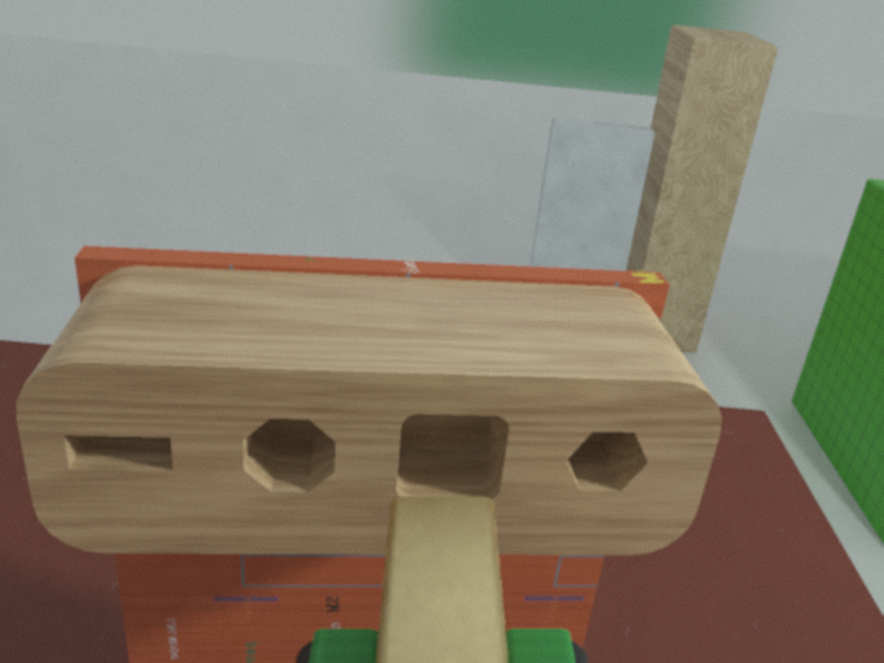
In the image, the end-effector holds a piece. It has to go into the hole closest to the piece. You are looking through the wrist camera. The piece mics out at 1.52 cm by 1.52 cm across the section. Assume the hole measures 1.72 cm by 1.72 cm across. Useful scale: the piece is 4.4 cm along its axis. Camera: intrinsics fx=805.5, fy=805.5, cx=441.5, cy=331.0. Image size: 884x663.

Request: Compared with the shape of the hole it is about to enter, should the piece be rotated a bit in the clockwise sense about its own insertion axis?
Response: Yes
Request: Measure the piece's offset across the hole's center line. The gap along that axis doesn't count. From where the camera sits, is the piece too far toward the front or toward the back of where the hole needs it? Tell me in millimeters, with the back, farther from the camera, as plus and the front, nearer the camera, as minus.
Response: +3.8 mm
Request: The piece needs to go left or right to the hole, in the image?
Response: Right
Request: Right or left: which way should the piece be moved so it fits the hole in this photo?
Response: right
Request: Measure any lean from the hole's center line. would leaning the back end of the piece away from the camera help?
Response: yes
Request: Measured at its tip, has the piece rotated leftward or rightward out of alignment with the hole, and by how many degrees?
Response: Rightward, 5°
